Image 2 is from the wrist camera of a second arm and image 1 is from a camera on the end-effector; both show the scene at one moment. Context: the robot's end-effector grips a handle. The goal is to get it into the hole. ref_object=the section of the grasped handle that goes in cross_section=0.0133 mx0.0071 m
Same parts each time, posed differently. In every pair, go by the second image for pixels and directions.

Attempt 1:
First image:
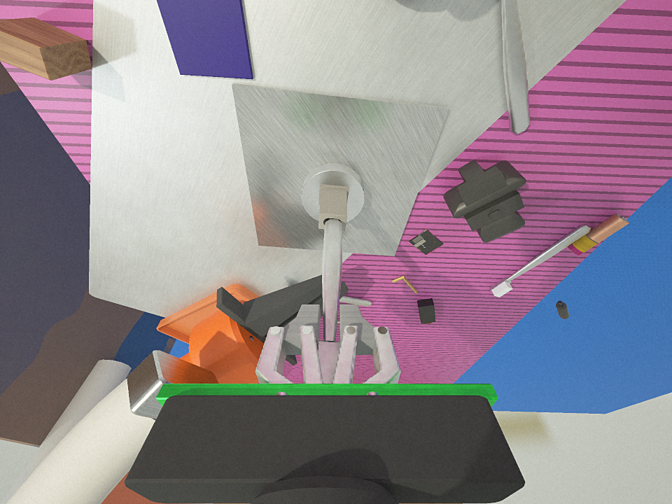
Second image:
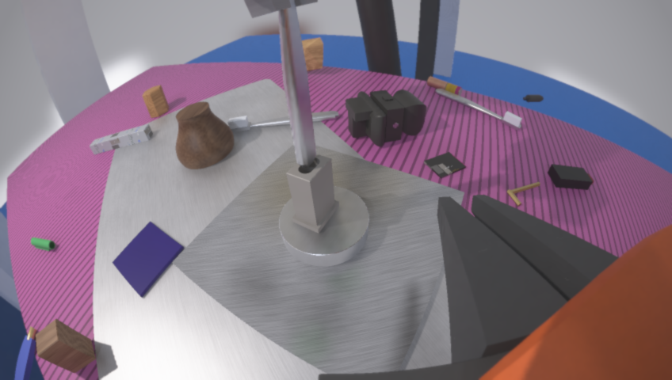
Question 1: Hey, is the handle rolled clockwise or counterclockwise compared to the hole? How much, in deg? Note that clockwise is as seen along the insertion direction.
0 deg
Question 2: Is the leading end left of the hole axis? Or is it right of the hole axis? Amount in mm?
0.7 mm left
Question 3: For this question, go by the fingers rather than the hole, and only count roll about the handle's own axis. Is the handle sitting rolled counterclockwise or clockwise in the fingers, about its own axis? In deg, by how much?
6 deg clockwise
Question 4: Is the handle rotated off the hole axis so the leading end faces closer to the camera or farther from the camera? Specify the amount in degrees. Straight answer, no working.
0 deg

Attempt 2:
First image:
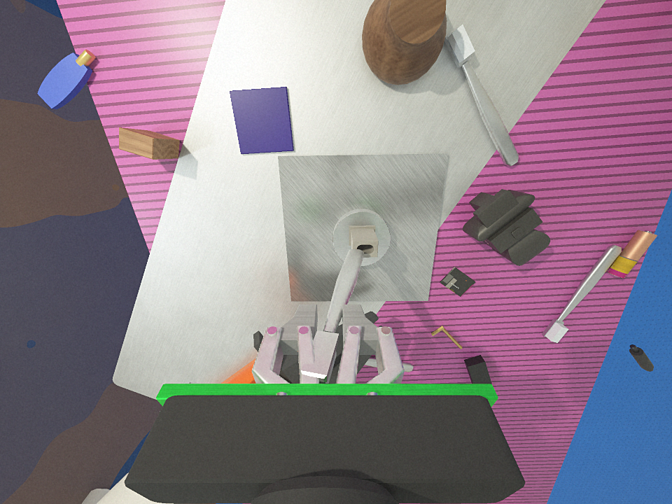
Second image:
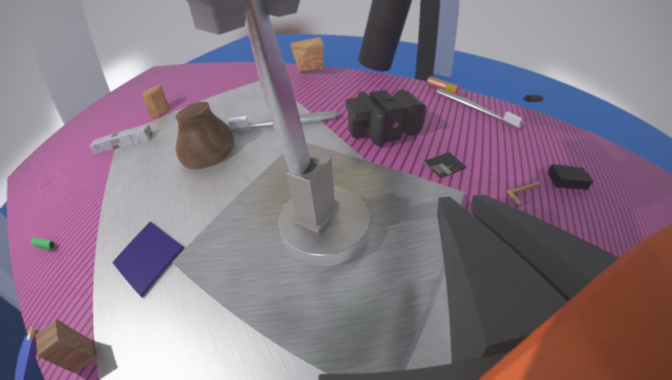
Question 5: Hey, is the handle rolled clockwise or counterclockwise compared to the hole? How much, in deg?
1 deg clockwise
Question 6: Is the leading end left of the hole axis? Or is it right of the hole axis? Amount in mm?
4.2 mm left
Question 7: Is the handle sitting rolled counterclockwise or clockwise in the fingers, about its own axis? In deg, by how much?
0 deg
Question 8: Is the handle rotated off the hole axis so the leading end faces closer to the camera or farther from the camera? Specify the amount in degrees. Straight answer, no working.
11 deg farther

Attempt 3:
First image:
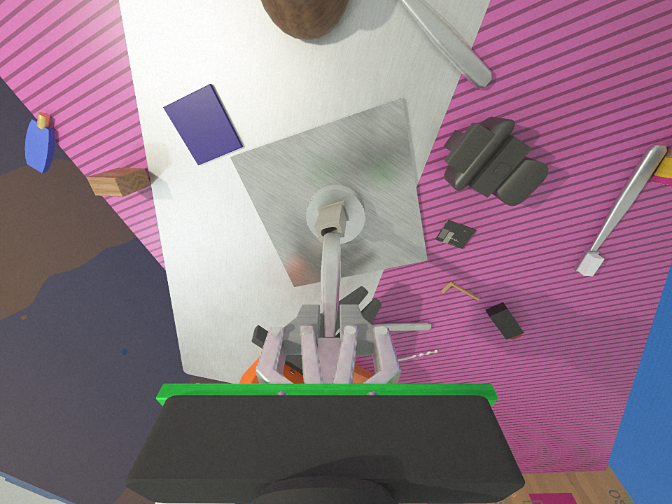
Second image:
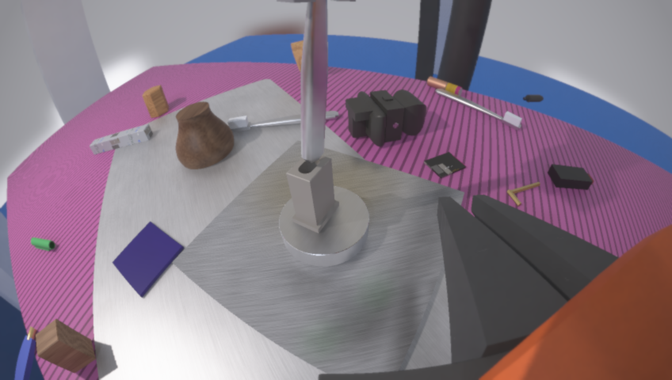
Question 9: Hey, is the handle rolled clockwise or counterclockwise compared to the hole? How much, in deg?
18 deg clockwise
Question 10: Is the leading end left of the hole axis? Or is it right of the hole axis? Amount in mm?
2.4 mm right
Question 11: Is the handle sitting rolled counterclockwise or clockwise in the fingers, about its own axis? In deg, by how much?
0 deg
